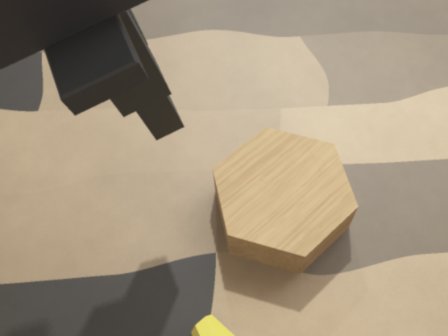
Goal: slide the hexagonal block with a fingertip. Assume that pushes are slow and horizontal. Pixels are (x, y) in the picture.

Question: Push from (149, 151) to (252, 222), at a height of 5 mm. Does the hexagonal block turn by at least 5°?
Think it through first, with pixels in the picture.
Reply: In the picture, it goes mostly right.
The center of mass is at (282, 198). Projected to the push's height, it's at (281, 204).
The push's line passes below the center of mass.
Pushing right, below the center of mass, turns it counterclockwise.
Answer: Yes
